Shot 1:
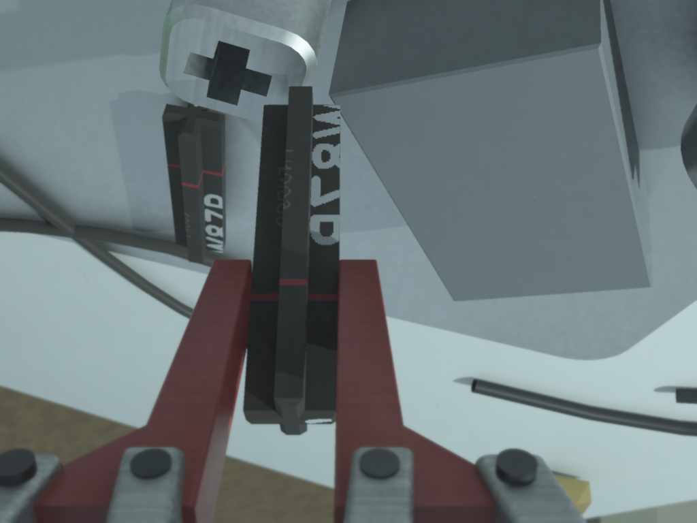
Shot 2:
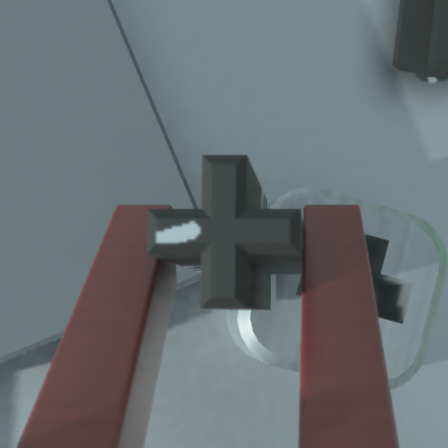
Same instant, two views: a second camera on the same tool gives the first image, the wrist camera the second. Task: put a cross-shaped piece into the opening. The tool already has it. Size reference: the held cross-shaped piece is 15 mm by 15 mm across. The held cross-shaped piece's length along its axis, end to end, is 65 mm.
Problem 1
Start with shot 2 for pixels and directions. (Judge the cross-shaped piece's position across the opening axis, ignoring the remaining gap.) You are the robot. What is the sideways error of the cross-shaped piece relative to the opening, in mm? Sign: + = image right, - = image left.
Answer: -15.3 mm
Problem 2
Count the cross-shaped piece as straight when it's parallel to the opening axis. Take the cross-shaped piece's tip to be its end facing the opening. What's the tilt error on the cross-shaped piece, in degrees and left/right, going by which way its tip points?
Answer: 8° right
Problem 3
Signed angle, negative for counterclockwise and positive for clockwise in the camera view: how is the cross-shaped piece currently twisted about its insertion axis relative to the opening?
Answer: -15°
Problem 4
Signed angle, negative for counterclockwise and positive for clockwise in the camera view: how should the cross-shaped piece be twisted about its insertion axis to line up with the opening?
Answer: 15°
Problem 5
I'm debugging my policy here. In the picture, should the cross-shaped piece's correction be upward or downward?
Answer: Downward
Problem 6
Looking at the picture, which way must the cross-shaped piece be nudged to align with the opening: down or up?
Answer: Down
